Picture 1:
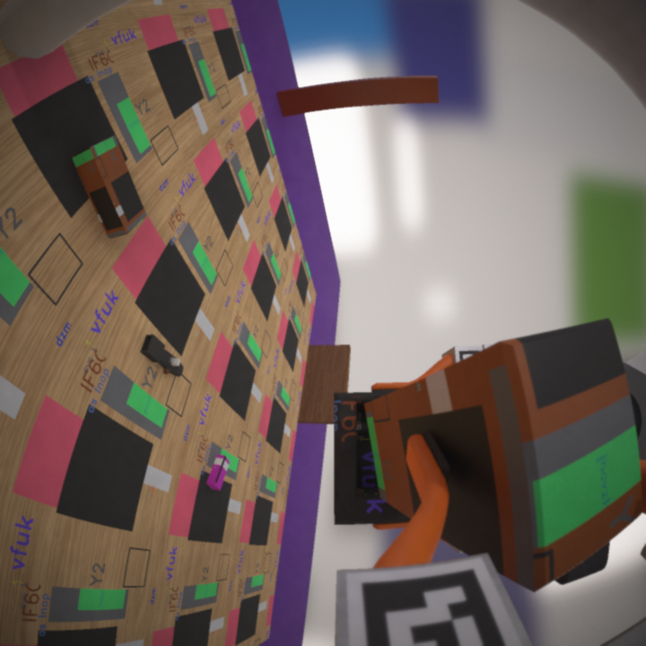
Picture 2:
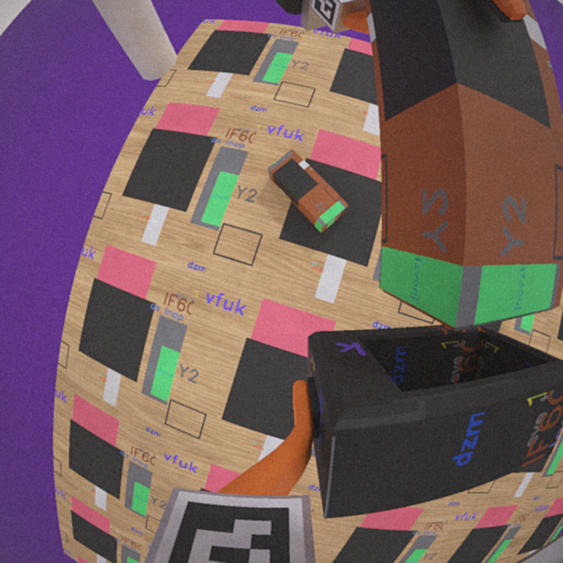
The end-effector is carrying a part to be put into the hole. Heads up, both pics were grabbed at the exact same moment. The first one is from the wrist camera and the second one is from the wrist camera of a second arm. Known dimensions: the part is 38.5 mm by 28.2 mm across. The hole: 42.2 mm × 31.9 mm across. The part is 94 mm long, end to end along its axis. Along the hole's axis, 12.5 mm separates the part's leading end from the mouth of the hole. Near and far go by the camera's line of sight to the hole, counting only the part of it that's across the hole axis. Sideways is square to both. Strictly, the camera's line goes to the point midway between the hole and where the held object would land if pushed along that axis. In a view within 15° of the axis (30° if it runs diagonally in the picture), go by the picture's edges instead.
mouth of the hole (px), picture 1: [392, 448]
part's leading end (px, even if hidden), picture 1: [405, 444]
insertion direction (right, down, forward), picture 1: [0.02, 0.32, 0.95]
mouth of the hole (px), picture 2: [455, 349]
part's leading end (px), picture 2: [473, 301]
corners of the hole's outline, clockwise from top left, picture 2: [360, 337], [480, 327], [552, 359], [403, 388]
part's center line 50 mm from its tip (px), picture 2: [472, 90]
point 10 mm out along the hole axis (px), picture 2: [459, 310]
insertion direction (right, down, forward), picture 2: [0.01, 0.99, 0.11]
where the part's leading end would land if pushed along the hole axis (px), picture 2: [467, 352]
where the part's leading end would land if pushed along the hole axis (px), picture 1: [399, 443]

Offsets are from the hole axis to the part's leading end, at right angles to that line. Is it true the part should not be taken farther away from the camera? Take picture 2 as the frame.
No

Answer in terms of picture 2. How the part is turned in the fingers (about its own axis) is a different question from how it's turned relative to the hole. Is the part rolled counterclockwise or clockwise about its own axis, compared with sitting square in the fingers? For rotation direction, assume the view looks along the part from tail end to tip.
counterclockwise

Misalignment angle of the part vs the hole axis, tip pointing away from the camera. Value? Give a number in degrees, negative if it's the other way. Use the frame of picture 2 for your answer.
5

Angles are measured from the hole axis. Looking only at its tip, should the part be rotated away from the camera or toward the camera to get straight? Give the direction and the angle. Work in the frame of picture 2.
Toward the camera, 5°

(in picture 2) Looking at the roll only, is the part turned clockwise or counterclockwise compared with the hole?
counterclockwise

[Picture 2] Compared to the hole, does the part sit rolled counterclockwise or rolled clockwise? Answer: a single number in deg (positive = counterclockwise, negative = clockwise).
9

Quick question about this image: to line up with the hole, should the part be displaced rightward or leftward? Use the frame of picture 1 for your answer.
It should be displaced leftward.

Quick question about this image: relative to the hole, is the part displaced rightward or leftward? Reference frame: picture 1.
It's displaced rightward.

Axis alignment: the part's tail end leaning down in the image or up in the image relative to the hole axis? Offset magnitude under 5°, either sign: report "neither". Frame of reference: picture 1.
neither
